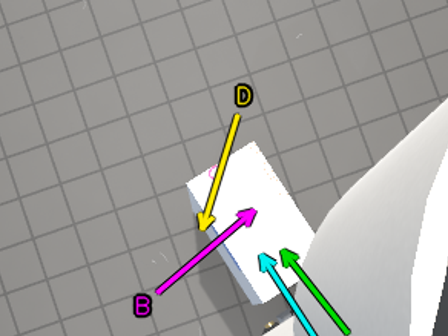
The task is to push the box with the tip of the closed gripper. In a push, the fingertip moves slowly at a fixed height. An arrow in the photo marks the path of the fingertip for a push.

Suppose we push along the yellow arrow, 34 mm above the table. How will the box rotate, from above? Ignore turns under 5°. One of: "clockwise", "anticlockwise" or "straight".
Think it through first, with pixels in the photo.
The push goes from [237, 116] to [202, 228].
In the photo, it goes mostly down.
The center of mass is at [253, 232].
The push's line passes left of the center of mass.
Pushing down, left of the center of mass, turns it counterclockwise.
Answer: anticlockwise
